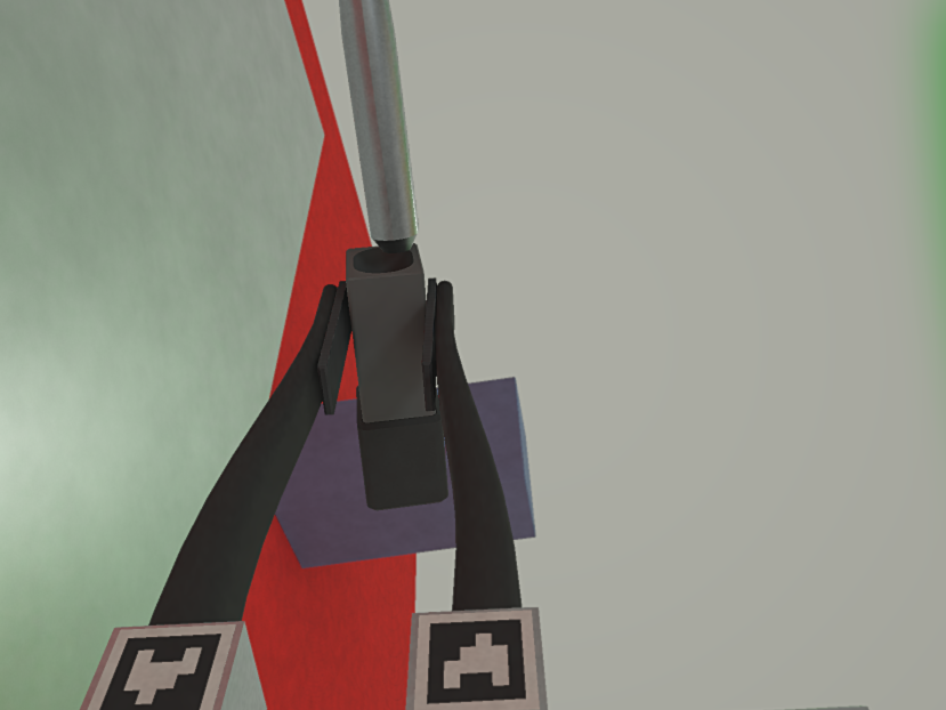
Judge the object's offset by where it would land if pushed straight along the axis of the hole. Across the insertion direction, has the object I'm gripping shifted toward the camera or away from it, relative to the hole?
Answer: It has shifted away from the camera.
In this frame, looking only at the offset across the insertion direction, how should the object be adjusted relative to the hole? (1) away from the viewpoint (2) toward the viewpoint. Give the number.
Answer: 2
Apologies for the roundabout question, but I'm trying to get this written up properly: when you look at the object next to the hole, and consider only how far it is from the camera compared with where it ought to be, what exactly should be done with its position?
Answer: Move it closer to the camera
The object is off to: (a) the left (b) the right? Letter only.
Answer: b
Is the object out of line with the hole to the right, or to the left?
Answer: right
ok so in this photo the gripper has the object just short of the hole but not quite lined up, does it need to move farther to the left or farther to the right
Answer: farther to the left
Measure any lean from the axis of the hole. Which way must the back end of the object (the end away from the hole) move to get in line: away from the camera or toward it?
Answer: Toward it
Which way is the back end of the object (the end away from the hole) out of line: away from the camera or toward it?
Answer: Away from the camera
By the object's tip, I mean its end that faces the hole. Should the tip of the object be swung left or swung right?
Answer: It should be swung left.
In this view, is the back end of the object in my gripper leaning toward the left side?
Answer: Yes
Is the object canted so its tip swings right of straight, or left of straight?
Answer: Right
